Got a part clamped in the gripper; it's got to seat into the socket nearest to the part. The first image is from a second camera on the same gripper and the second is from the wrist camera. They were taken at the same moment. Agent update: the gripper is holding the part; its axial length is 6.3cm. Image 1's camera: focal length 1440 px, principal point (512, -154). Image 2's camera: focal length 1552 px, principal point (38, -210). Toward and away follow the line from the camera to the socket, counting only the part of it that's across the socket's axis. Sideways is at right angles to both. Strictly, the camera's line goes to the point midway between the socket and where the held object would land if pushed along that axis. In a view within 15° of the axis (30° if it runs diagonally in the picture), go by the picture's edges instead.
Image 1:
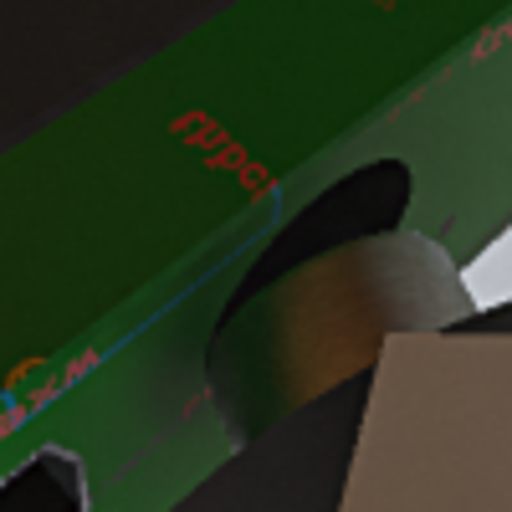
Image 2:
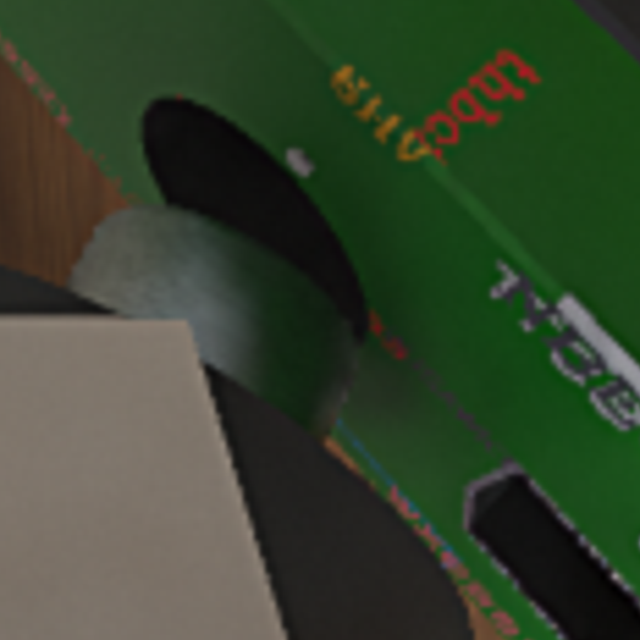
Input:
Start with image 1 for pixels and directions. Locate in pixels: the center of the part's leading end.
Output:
(326, 312)

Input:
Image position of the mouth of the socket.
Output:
(314, 272)

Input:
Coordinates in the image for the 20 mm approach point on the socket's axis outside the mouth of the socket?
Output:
(481, 429)

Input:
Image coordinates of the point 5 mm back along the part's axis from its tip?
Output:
(351, 363)

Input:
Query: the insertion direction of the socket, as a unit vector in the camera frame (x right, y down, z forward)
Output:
[-0.74, -0.52, 0.42]

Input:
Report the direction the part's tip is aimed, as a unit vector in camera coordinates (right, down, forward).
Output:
[-0.49, -0.66, 0.57]

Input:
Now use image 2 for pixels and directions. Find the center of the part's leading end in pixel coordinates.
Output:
(228, 292)

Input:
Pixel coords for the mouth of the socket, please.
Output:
(247, 225)

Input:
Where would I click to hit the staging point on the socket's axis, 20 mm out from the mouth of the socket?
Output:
(59, 393)

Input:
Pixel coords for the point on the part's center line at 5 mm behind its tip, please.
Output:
(200, 346)

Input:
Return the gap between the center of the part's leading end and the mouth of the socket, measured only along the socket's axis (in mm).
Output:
4 mm

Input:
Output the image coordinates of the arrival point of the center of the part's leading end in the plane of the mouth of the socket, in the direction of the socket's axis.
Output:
(265, 258)

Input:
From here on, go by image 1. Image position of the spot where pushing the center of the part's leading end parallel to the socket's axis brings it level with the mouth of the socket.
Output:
(292, 279)

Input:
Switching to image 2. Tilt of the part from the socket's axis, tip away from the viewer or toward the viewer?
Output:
away

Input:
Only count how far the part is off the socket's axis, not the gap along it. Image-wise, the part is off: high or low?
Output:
Low

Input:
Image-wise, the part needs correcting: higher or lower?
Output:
Higher

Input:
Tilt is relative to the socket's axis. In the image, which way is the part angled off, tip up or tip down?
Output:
Tip up

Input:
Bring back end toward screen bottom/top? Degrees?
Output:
Toward screen top, 18°

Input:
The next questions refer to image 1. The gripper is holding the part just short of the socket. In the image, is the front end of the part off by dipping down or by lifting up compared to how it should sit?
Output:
up

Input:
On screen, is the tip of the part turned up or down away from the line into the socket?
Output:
up
